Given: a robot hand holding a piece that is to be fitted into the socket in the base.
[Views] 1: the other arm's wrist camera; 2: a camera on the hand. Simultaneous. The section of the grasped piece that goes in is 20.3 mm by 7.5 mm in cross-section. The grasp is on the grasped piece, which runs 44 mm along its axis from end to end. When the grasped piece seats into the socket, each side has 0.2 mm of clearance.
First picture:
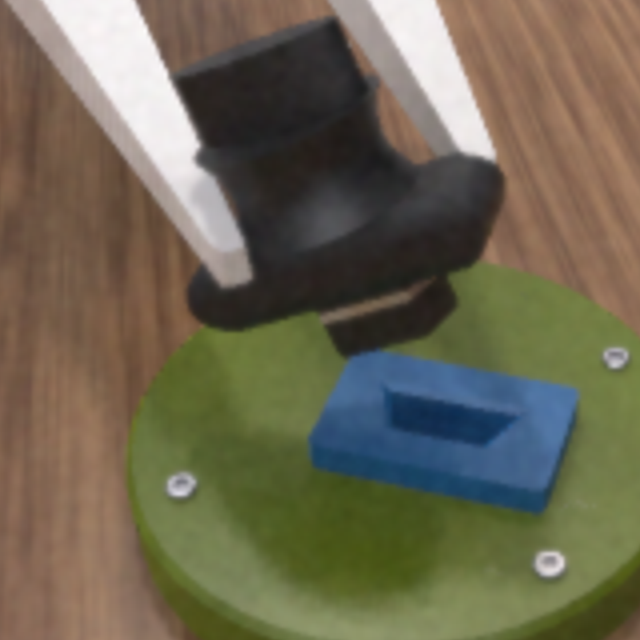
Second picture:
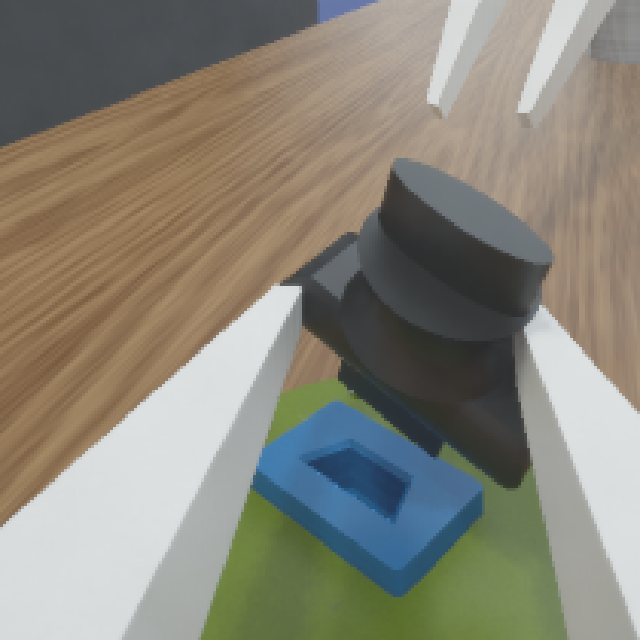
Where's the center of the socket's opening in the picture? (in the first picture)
(446, 415)

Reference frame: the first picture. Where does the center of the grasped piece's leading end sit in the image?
(391, 335)

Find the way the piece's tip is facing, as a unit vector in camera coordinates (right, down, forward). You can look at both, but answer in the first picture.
[0.36, 0.81, 0.47]

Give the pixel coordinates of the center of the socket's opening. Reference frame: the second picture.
(362, 472)

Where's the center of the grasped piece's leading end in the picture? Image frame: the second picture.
(397, 403)

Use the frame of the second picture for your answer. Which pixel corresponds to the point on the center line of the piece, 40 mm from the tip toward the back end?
(460, 232)

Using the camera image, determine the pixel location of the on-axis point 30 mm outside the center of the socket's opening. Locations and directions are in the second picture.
(355, 315)

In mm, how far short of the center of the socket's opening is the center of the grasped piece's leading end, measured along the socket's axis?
15.7 mm

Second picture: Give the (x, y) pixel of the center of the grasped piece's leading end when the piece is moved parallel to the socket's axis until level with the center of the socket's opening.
(400, 486)

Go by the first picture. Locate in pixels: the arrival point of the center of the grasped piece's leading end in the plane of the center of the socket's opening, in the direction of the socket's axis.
(396, 414)

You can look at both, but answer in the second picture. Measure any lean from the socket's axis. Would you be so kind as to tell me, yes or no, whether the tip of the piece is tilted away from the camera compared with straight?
Yes

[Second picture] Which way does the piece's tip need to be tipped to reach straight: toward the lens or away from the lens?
Toward the lens, by 22°.

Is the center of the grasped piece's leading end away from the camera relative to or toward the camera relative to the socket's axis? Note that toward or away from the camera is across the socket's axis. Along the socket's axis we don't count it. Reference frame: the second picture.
toward

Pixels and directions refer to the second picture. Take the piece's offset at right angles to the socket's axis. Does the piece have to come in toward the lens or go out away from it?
out

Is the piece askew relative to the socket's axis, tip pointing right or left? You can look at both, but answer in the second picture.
left

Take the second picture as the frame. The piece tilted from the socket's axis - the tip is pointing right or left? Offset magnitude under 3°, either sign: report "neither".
left

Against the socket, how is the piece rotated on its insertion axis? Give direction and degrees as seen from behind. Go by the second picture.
Anticlockwise 7°
